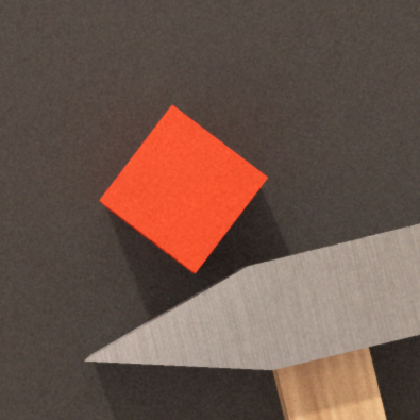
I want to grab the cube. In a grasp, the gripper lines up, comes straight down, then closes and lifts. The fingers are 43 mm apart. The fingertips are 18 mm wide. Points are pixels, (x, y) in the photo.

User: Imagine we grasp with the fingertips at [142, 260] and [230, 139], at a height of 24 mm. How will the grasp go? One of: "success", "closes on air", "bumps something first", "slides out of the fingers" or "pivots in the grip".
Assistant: success
